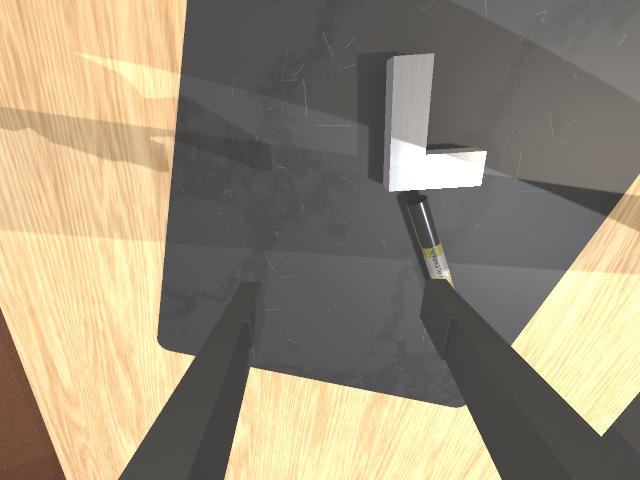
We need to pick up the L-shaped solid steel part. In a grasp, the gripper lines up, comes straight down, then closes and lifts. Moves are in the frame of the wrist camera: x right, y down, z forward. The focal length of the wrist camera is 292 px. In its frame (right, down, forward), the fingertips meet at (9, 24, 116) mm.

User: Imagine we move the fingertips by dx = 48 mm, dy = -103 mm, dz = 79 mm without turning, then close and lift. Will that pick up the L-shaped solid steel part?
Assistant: Yes.

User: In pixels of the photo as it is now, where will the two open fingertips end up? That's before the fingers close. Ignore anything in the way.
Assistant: (358, 122) and (452, 121)
